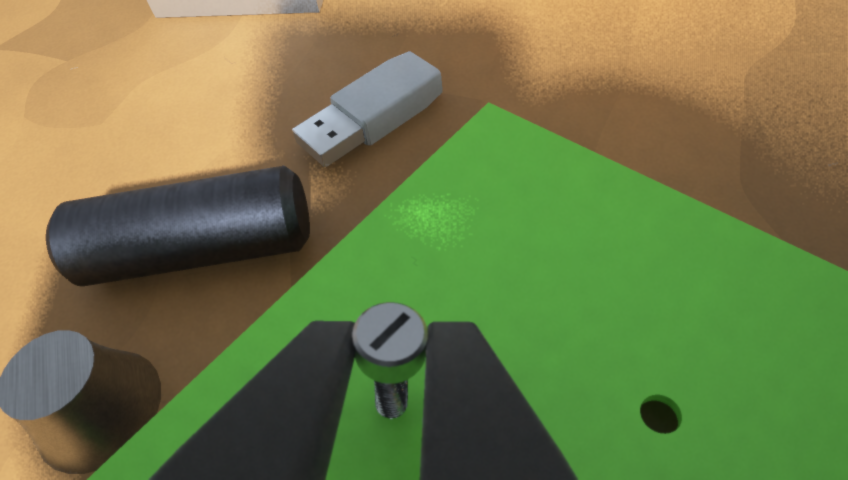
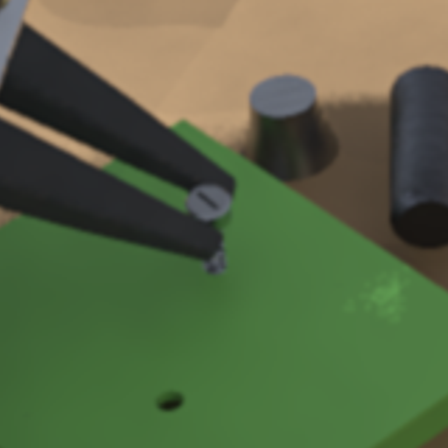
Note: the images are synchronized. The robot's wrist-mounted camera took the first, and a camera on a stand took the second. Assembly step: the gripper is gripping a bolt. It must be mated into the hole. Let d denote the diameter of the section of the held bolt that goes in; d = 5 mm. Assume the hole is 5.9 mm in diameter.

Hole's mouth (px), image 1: (660, 413)
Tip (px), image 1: (391, 404)
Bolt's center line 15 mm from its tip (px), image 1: (390, 355)
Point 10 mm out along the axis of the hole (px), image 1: (677, 387)
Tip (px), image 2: (215, 267)
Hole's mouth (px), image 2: (169, 401)
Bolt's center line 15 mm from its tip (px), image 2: (209, 220)
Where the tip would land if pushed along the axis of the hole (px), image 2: (216, 272)
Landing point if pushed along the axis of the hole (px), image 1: (392, 407)

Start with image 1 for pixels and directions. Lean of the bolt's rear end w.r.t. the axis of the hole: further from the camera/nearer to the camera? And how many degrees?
6 degrees further

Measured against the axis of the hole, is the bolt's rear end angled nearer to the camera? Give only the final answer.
No

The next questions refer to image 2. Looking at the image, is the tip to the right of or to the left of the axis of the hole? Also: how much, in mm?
14.1 mm right

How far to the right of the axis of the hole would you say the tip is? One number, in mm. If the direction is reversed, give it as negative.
14.1
